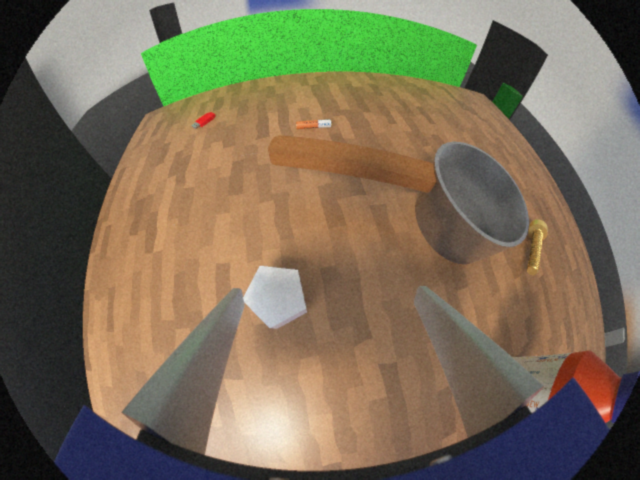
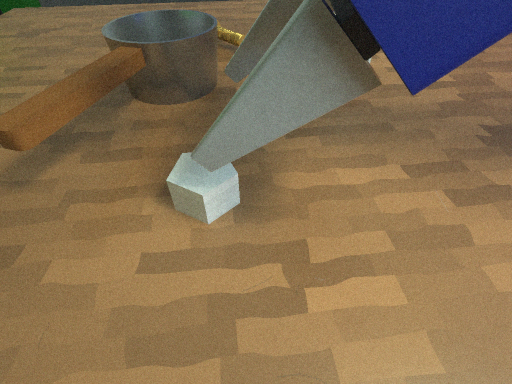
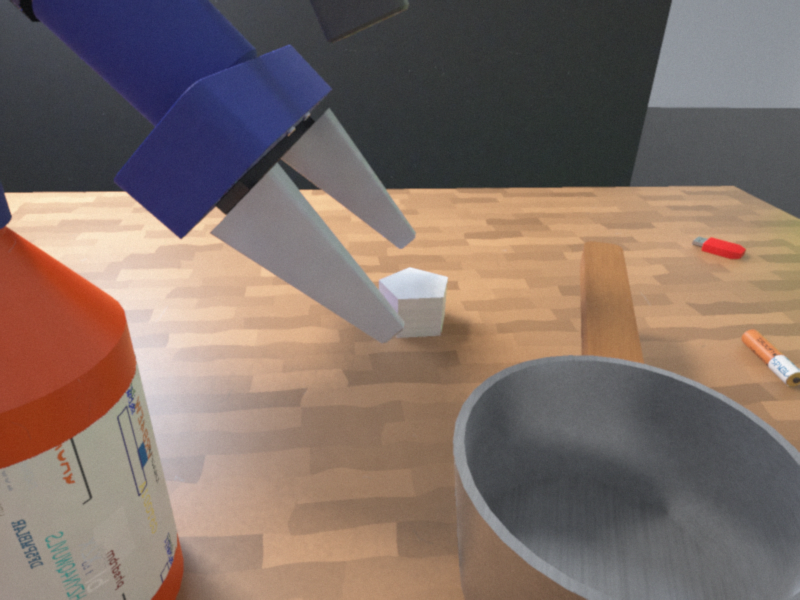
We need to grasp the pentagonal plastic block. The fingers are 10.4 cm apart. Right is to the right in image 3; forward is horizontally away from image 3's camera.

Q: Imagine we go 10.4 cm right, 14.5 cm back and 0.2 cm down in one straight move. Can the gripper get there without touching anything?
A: No
